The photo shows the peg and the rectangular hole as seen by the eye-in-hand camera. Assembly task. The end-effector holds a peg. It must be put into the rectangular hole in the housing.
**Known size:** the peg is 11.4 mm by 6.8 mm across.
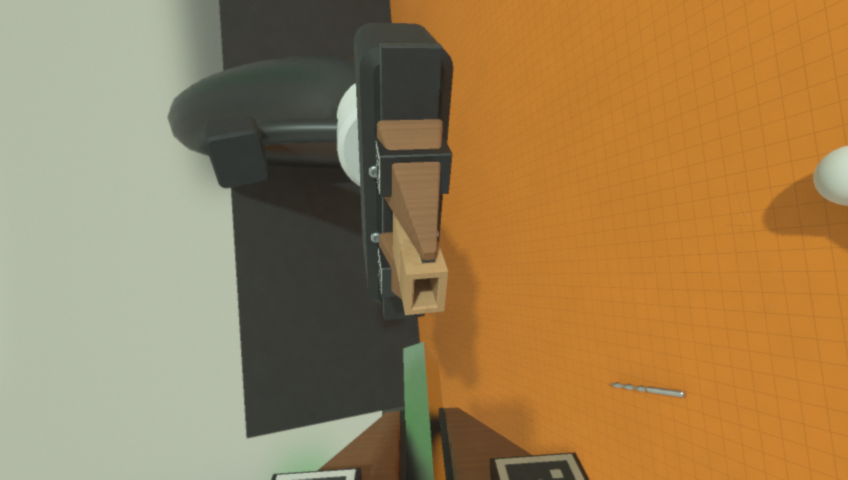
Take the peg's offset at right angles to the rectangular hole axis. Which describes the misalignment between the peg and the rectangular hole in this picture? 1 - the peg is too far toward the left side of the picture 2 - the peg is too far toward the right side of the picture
1
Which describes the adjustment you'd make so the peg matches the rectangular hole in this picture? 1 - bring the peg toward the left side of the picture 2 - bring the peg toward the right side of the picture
2
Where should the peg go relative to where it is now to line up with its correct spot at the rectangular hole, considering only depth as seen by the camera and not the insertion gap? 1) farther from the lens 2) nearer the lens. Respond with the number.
2
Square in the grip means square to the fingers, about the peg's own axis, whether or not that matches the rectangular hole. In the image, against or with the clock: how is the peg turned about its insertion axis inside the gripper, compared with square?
against the clock
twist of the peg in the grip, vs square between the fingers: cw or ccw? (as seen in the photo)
ccw
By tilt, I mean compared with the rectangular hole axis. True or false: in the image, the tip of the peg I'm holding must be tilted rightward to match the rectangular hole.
False
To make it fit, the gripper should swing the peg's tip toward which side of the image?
Left
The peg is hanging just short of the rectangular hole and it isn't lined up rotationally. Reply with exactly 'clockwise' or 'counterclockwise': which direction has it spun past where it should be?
counterclockwise
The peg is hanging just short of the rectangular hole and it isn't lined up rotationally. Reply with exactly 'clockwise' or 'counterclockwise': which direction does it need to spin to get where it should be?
clockwise
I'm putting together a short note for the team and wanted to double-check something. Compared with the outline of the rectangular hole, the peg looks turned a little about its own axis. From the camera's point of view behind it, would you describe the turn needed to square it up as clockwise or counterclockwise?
Clockwise
